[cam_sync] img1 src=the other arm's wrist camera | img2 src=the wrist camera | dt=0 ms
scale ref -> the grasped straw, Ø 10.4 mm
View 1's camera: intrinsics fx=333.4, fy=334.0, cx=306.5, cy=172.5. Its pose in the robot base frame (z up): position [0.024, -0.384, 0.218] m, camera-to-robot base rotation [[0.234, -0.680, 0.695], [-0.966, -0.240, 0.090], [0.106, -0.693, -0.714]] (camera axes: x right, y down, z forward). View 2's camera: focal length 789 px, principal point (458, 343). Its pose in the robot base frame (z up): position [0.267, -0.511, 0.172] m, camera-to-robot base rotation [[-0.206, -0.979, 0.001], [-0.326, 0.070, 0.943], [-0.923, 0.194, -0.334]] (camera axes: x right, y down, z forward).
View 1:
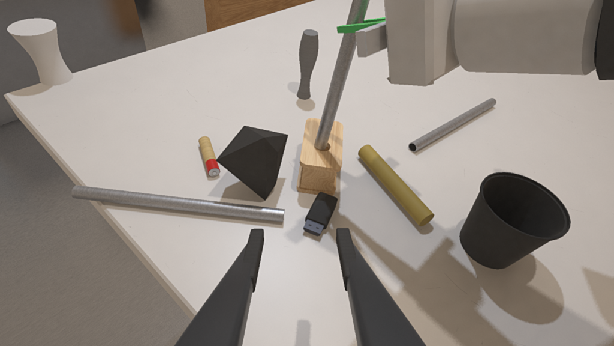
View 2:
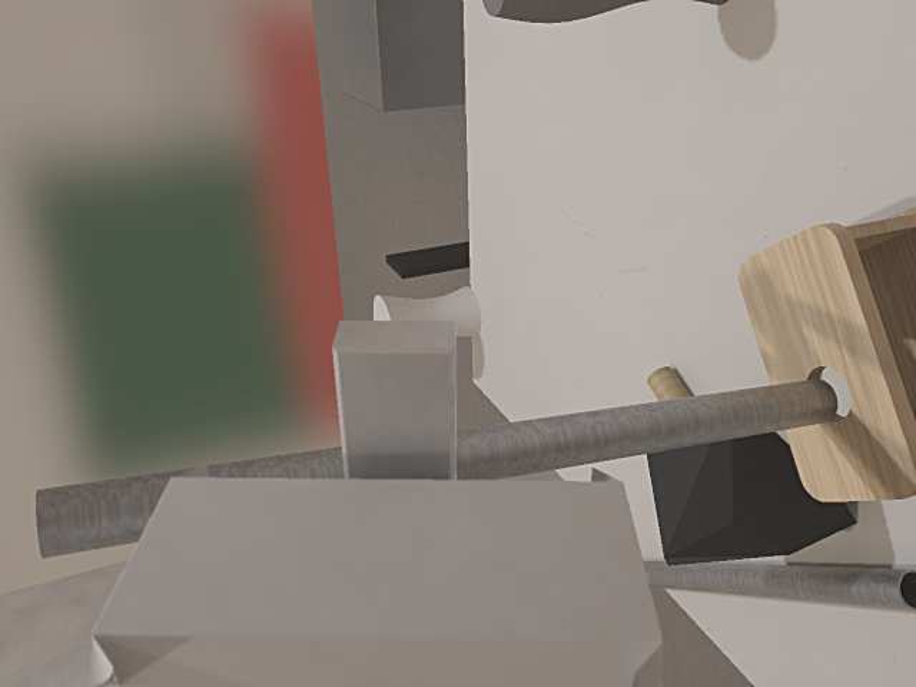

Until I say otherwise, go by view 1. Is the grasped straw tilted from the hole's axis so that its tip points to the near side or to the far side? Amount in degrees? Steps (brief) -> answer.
Tip at (320, 145)
50 mm back along its center line: (335, 92)
If it were straight, that would be at (329, 94)
The difference has a component of 3.5 px to the far side
At about 0.73 px/mm, that's 3.5 / 0.73 = 4.8 mm
Its back end leans asin(4.8 / 50) = 6° that way, so its tip points to the near side
Final answer: Near side, 6°
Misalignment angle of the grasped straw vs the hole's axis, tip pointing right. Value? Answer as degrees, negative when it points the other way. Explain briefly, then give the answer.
Tip at (320, 145)
50 mm back along its center line: (335, 92)
If it were straight, that would be at (329, 94)
The difference has a component of 5.4 px right
At about 1.35 px/mm, that's 5.4 / 1.35 = 4.0 mm
Its back end leans asin(4.0 / 50) = 5° that way, so its tip points left
Final answer: -5
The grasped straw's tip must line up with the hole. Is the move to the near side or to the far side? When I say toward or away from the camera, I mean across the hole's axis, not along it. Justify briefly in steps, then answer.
View 1: tip at (320, 145), hole at (323, 145)
View 2: tip at (819, 401), hole at (827, 393)
Let g be the gap along the axis, d the offset away from view 1's camera, and s the offset to the right in view 1
s ≈ -2.3 mm
In view 1 it looks -0.2 mm out along the axis: 0.76 g + 0.65 d = -0.2
In view 2 it looks 1.0 mm across the axis (down is positive): -0.99 d + 0.11 s = 1.0
Solving: g = 0.8 mm, d = -1.3 mm
Final answer: Far side
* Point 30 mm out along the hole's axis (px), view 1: (328, 117)
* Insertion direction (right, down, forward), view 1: [-0.11, 0.69, 0.71]
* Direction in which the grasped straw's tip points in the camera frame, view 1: [-0.20, 0.74, 0.64]
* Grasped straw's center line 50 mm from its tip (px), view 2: (643, 428)
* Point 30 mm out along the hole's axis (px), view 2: (722, 423)
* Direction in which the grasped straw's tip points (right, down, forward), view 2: [0.91, -0.09, 0.40]
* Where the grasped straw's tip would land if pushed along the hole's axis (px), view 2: (821, 400)
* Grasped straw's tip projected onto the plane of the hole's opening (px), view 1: (320, 146)
